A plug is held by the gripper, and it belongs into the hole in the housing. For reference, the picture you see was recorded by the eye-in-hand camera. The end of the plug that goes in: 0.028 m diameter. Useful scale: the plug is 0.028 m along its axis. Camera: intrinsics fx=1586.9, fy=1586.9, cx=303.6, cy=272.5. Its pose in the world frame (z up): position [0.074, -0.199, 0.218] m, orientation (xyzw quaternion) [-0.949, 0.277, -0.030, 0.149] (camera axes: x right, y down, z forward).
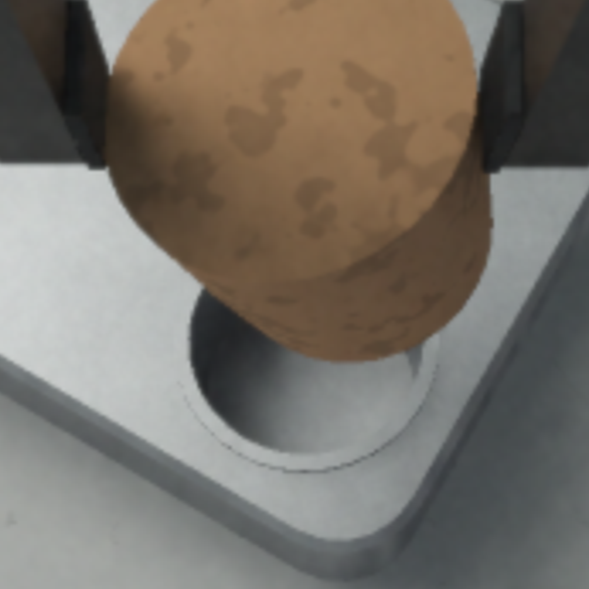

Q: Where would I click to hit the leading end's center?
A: (356, 231)
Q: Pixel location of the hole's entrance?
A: (305, 338)
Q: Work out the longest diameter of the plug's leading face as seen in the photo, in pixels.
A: 273
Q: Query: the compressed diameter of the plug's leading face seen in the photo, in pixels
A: 247
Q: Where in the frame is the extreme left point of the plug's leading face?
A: (225, 243)
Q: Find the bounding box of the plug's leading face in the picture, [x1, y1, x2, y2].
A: [225, 108, 491, 362]
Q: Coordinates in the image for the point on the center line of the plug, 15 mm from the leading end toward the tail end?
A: (320, 167)
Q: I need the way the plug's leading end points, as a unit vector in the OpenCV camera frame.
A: [0.23, 0.34, 0.91]
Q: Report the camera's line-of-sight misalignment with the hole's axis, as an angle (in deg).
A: 15
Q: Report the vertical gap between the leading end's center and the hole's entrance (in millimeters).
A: 46.2
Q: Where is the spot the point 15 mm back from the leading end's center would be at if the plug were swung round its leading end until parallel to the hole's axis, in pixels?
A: (357, 173)
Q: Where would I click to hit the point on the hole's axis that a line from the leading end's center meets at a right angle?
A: (293, 209)
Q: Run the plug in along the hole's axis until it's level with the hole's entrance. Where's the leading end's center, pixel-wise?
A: (353, 355)
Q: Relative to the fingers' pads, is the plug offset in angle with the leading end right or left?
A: Right
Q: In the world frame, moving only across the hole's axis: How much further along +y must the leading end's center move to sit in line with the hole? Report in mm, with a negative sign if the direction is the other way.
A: +5.0
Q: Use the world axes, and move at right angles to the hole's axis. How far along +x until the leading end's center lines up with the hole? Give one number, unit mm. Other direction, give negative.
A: -3.7
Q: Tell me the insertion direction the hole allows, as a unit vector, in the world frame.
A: [0.00, 0.00, -1.00]
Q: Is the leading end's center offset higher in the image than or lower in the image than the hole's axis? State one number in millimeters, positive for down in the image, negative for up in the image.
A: +2.2
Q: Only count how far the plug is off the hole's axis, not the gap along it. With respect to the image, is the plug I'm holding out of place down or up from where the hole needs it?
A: down
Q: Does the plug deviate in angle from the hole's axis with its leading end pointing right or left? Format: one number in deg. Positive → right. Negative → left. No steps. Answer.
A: +12
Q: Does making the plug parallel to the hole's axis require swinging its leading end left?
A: Yes
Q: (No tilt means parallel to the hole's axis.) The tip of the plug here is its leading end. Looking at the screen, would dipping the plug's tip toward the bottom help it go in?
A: No
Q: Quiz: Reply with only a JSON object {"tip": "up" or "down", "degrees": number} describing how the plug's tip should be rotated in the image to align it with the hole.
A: {"tip": "up", "degrees": 3}
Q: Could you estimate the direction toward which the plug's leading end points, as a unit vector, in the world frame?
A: [0.15, -0.15, -0.98]
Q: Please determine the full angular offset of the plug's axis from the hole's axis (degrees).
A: 12
